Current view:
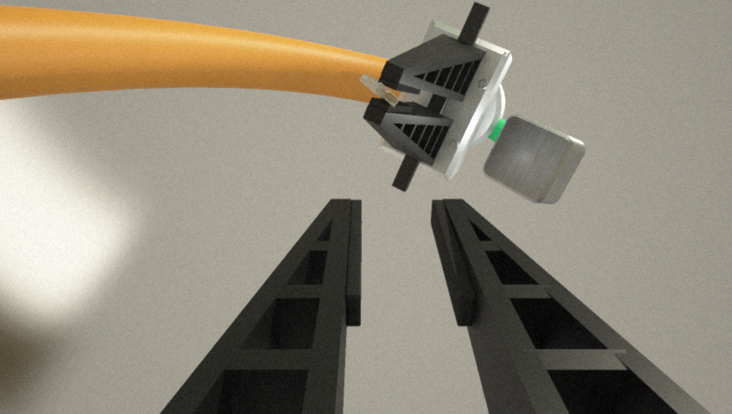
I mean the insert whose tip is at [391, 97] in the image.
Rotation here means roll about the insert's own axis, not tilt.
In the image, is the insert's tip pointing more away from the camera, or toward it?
toward

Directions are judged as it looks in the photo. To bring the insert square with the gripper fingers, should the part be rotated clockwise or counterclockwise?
counterclockwise
